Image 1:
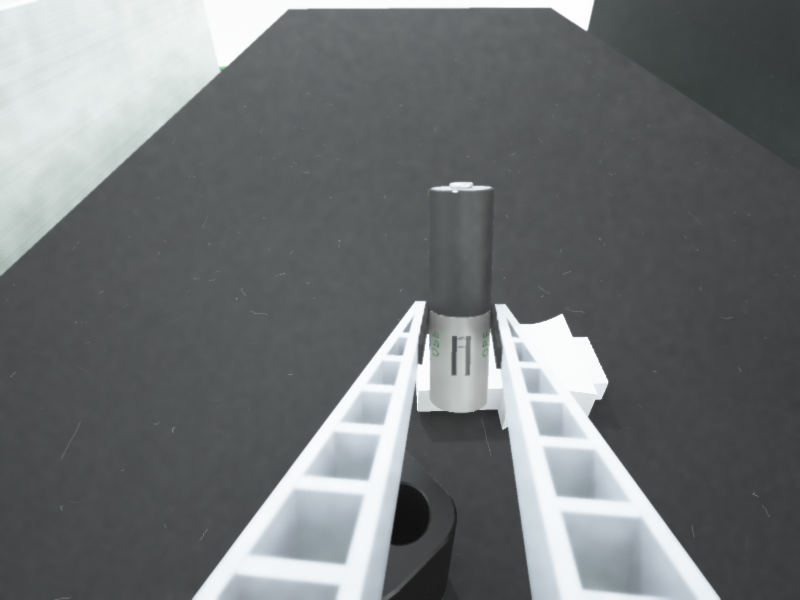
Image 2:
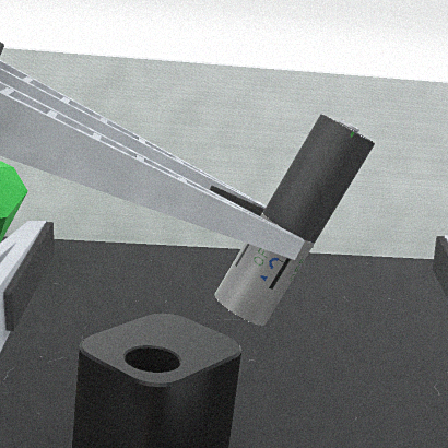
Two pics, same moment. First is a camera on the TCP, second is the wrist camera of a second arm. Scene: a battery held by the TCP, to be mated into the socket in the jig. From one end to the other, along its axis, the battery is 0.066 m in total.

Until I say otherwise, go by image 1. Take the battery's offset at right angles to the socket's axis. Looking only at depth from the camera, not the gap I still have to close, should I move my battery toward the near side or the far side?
Toward the near side.
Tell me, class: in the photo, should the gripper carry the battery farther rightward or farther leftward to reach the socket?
It should carry it farther leftward.
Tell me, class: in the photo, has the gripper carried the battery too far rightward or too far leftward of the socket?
It has carried it too far rightward.
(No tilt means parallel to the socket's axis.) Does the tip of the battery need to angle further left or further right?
Further left
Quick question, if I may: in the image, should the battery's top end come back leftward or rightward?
It should come back 3.4° rightward.
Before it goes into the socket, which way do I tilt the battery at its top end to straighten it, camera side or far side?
Camera side
